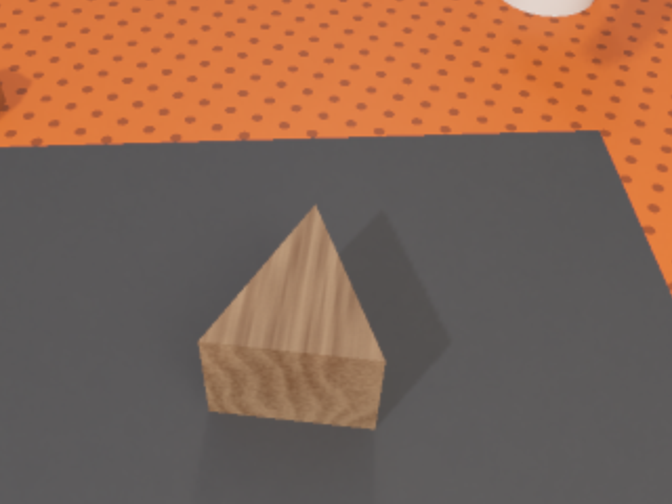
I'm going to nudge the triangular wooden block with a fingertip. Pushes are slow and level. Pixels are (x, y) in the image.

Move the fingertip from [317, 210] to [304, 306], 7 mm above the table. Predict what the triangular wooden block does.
It slides along with almost no turn.
